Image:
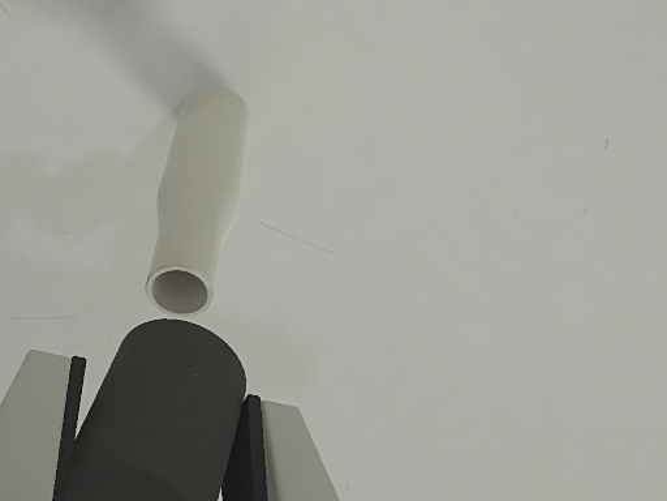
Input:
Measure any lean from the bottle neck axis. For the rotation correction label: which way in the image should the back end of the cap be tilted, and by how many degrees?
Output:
Right, 8°
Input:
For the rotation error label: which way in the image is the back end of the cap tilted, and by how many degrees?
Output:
Left, 8°
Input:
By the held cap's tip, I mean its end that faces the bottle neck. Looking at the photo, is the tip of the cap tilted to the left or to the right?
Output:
To the right.
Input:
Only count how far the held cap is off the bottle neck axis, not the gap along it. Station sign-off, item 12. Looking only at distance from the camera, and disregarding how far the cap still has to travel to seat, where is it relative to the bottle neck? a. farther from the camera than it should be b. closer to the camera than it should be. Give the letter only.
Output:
b
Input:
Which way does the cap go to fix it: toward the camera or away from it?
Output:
Away from the camera, 13.7 mm.
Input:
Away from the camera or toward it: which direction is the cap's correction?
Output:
Away from the camera.
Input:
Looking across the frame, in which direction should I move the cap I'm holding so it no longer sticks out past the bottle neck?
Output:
To the left.
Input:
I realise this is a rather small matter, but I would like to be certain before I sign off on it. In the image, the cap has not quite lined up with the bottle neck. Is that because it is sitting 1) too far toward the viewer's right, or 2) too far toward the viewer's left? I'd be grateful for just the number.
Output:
1
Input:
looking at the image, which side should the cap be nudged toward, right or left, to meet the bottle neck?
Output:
left
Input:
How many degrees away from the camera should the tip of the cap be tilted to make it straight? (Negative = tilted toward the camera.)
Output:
-3°
